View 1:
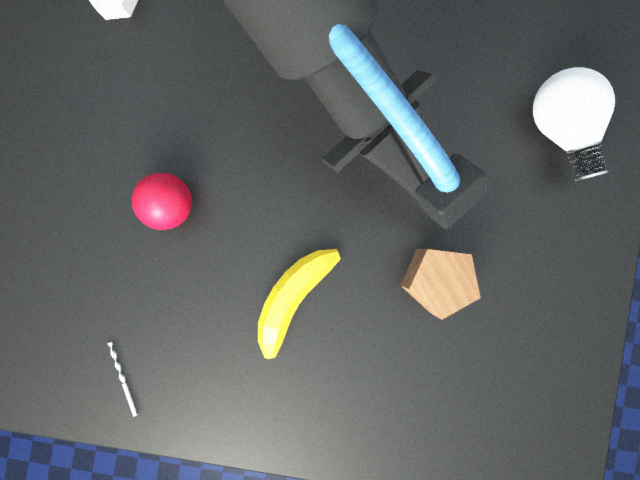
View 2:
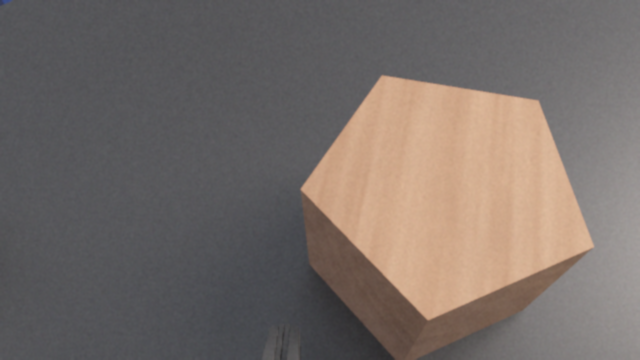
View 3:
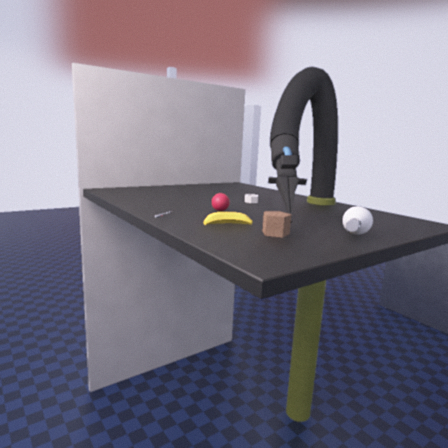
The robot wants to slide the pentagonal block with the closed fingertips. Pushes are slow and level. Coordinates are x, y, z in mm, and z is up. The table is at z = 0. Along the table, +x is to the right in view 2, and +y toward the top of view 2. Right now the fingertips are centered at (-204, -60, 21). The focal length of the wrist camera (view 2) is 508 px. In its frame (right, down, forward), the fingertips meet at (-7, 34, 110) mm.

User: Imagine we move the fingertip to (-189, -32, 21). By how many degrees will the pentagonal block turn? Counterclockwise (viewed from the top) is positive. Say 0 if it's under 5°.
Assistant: -18
